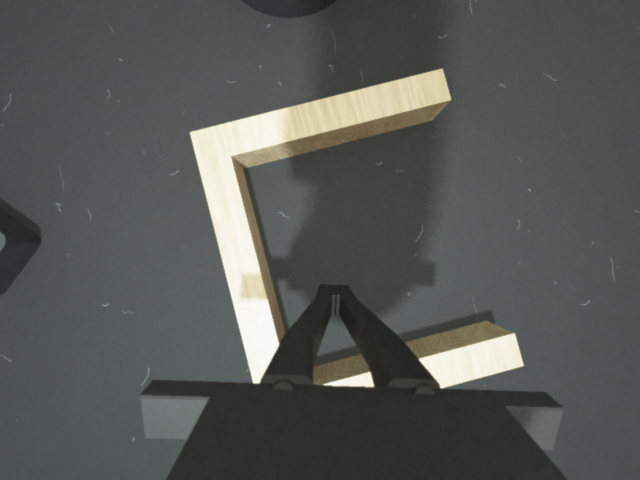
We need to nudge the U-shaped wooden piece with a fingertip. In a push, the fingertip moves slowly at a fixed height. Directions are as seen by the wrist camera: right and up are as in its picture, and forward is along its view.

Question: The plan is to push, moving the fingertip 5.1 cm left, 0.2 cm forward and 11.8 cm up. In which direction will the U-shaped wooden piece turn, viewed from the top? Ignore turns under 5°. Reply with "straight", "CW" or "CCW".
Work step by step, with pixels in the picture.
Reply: The push goes from (333, 293) to (244, 84).
In the picture, it goes mostly up.
The center of mass is at (320, 256).
The push's line passes through the center of mass.
Pushing up, through the center of mass, slides it with almost no turn.
Answer: straight

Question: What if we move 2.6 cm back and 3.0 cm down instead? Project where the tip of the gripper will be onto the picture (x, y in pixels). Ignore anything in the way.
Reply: (337, 373)
